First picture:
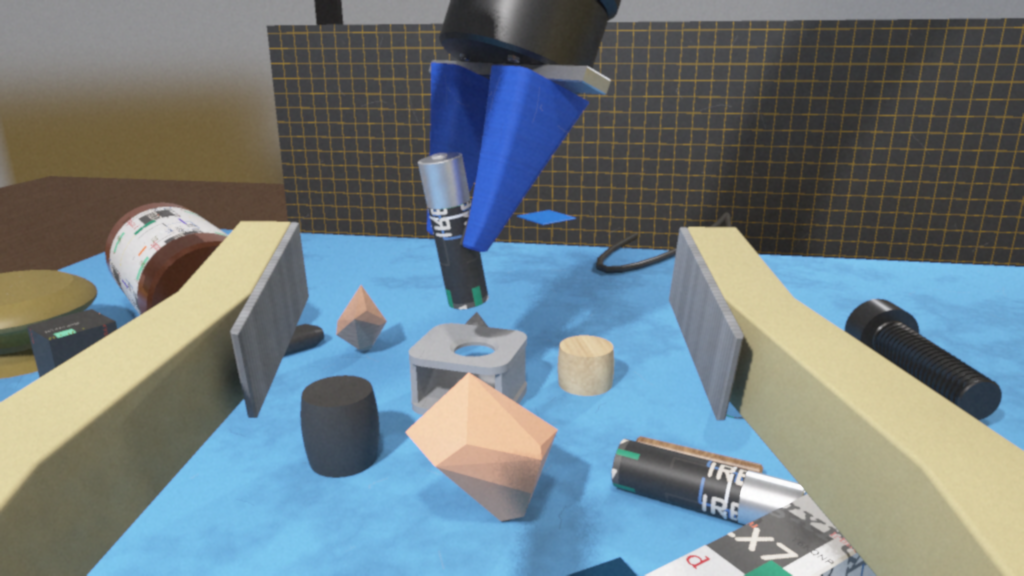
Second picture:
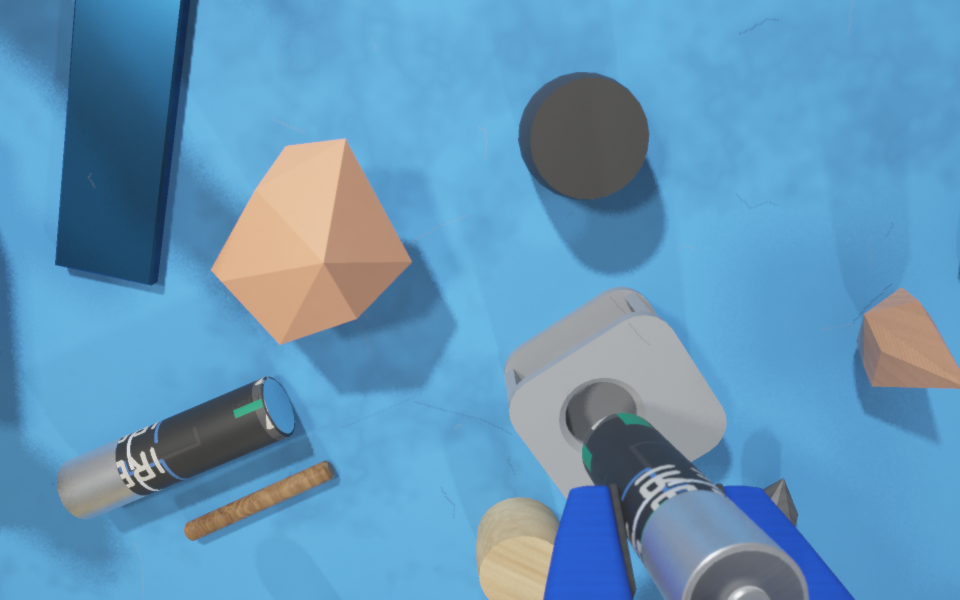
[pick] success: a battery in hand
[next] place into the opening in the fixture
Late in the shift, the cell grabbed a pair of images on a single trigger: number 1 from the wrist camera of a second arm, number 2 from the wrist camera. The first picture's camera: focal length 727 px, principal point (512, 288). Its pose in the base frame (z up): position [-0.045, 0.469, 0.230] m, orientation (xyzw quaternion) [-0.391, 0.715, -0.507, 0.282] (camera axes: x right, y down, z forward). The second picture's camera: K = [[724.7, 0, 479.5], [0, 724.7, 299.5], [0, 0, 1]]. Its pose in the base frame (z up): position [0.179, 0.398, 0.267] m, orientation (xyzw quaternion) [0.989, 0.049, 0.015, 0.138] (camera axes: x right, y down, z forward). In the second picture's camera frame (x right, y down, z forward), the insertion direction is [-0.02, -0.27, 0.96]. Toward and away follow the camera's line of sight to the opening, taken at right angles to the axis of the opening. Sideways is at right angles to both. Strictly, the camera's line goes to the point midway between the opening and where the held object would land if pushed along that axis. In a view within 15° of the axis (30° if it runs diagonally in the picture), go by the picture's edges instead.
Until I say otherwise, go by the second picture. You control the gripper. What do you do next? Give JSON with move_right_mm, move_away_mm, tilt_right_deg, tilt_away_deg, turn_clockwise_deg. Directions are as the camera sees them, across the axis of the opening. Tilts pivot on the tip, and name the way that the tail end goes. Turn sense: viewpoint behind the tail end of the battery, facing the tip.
{"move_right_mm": -1.0, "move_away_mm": 2.1, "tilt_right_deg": -7, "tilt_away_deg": 7, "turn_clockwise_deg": 0}

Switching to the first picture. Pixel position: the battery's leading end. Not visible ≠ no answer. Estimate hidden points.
(468, 301)

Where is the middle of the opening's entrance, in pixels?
(474, 346)

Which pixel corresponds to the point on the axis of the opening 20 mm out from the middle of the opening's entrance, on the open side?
(473, 305)

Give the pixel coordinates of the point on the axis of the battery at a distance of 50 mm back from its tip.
(446, 192)

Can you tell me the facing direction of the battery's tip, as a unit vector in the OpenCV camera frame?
[0.16, 0.92, 0.37]

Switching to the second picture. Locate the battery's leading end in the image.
(621, 451)

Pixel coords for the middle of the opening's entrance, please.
(602, 418)

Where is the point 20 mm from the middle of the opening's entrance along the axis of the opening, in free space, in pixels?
(618, 455)

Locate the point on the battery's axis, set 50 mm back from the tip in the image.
(705, 555)

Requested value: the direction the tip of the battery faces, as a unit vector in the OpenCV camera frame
[-0.07, -0.12, 0.99]

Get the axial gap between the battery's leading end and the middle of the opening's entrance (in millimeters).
22.5 mm

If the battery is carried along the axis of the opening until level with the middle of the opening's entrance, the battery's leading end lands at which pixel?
(603, 409)

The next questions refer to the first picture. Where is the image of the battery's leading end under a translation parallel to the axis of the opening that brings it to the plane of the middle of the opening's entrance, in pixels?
(470, 347)

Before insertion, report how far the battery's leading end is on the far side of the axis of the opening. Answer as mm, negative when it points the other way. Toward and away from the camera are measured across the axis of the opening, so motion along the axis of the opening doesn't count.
-1.3

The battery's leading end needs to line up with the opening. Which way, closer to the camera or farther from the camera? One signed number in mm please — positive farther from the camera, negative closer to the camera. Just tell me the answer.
1.3
